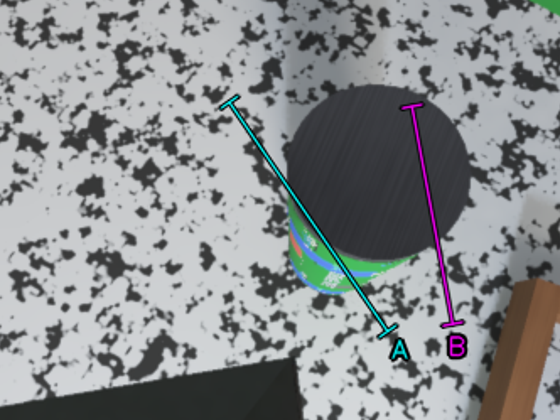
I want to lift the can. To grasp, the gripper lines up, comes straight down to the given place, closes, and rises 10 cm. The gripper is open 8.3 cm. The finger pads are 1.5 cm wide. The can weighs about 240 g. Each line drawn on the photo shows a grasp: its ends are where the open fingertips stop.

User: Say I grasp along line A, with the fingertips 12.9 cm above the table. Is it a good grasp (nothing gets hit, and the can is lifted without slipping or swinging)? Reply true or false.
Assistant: false
